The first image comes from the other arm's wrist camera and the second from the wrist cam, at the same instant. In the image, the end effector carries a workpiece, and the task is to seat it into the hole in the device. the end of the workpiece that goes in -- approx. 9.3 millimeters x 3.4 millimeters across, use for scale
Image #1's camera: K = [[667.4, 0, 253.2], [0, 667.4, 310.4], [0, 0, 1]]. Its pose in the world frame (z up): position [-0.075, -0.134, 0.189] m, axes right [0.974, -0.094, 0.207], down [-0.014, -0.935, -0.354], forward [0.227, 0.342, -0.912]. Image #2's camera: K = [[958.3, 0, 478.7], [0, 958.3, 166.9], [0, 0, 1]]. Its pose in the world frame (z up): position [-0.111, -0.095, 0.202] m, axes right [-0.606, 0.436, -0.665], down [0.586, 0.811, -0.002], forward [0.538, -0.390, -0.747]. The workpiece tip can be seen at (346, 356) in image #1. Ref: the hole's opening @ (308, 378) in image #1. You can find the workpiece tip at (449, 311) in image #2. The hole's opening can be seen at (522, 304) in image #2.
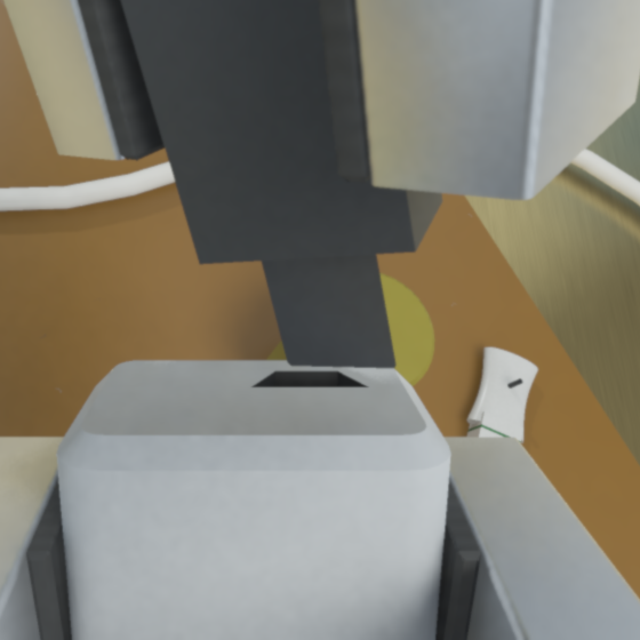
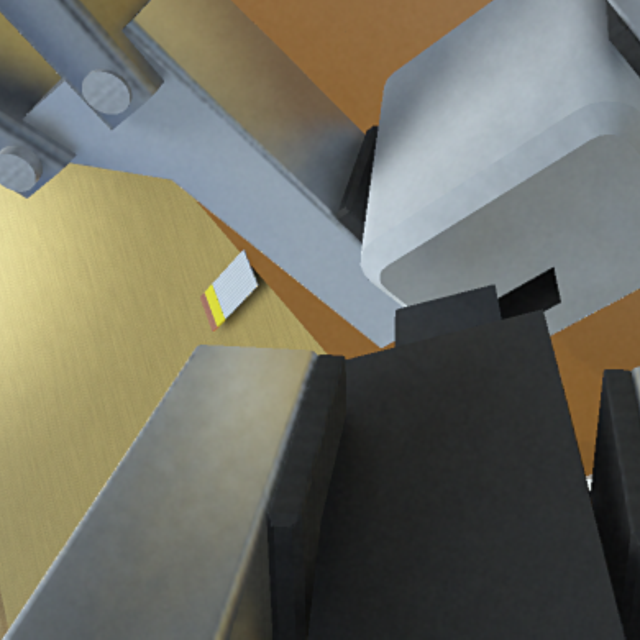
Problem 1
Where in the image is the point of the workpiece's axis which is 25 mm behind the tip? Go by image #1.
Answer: (279, 41)

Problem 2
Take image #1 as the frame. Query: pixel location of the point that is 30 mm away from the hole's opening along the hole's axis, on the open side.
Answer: (315, 45)

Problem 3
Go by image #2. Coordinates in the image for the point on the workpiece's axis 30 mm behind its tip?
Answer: (469, 562)

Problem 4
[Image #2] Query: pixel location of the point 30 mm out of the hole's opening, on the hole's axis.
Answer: (535, 607)

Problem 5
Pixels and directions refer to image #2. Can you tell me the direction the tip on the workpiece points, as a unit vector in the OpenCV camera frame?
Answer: [-0.07, -0.38, 0.92]

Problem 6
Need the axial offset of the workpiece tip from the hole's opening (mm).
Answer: 4.9 mm

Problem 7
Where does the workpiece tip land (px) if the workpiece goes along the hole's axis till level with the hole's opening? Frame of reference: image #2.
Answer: (451, 272)

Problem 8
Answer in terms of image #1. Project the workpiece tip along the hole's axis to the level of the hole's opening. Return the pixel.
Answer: (344, 411)

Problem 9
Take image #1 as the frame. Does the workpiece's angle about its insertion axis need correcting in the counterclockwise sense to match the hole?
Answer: Yes.

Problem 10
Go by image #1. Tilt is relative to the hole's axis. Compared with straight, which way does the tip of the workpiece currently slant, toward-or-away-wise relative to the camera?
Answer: Away from the camera

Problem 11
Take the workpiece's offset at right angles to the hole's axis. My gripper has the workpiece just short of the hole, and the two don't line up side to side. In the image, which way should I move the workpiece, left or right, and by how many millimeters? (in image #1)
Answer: Left, 3.3 mm

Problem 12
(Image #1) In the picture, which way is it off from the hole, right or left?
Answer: right

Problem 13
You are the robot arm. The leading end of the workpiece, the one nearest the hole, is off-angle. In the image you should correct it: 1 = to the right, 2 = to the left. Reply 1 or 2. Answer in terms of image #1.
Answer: 2

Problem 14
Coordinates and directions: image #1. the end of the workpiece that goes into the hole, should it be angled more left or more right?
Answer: left

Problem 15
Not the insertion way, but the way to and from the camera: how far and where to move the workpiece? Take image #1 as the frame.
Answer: 7.4 mm farther from the camera

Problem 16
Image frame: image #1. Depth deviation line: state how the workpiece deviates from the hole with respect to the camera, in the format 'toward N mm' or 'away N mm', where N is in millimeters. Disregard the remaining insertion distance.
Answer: toward 7.4 mm

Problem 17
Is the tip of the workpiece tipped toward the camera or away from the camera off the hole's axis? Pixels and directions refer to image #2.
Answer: away

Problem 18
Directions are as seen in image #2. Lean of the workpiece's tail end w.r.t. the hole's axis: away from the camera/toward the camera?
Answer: toward
